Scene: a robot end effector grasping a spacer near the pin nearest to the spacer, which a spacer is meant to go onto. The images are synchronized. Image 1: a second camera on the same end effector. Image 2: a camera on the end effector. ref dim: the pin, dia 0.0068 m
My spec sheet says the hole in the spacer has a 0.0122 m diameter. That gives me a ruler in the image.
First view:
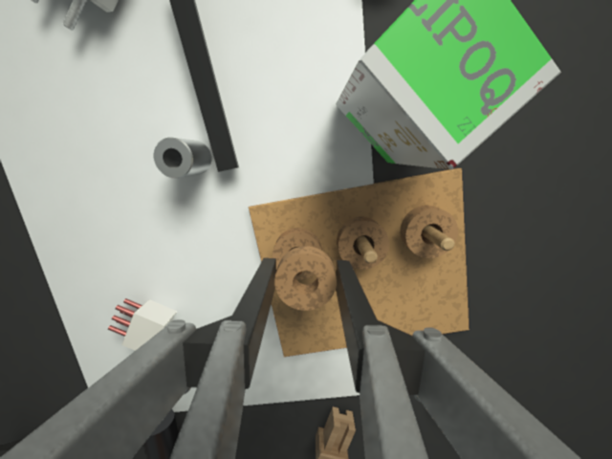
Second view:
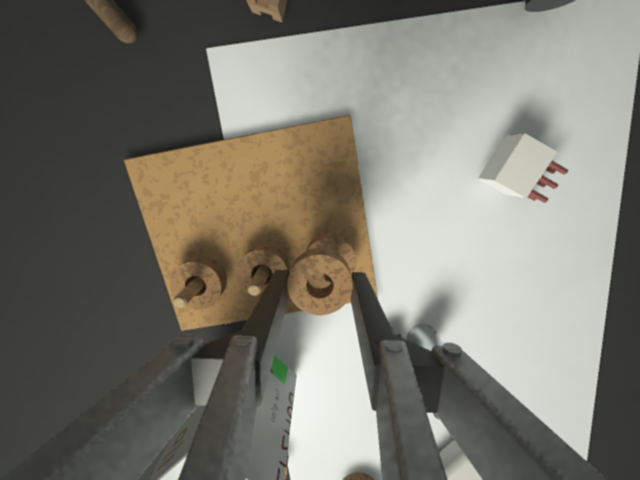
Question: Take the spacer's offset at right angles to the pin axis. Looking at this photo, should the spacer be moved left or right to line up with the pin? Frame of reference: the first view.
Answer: It should be moved left.
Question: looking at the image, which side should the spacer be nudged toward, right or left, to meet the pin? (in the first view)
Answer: left
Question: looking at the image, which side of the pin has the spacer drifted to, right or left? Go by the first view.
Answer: right
